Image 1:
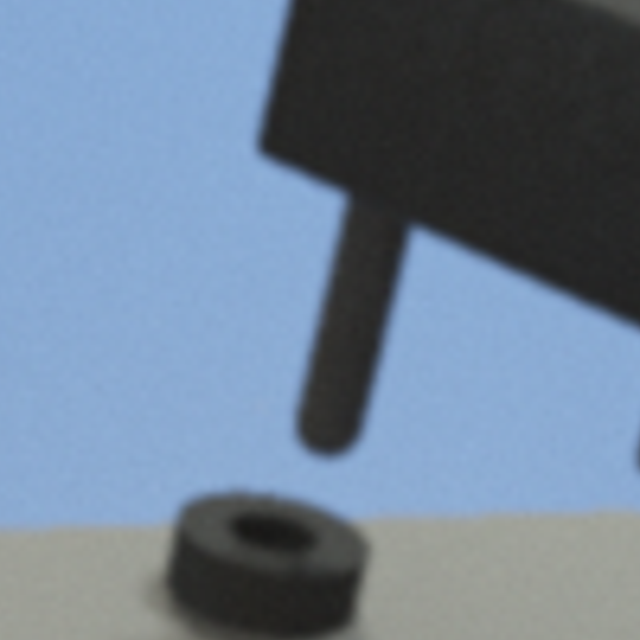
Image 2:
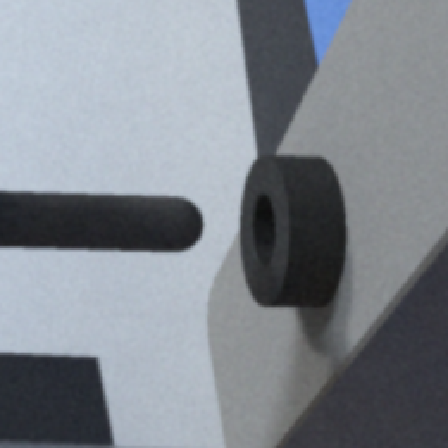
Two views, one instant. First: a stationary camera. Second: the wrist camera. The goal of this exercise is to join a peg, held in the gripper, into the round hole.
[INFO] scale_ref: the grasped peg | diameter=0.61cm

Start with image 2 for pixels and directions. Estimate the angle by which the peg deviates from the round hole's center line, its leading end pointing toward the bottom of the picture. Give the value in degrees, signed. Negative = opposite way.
0.4
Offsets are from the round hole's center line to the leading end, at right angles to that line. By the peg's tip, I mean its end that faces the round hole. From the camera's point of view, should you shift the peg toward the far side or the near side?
The far side
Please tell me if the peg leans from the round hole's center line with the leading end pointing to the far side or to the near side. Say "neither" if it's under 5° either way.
neither
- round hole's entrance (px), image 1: (273, 531)
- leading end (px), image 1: (321, 455)
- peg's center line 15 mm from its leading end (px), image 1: (360, 291)
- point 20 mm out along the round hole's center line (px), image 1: (318, 315)
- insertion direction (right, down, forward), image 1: [-0.13, 0.86, 0.49]
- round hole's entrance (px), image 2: (262, 230)
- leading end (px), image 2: (202, 225)
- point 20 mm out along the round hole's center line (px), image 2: (85, 226)
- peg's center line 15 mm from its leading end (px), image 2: (65, 221)
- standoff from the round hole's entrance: 8 mm
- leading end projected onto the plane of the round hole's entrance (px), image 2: (270, 226)
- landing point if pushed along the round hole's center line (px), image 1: (304, 536)
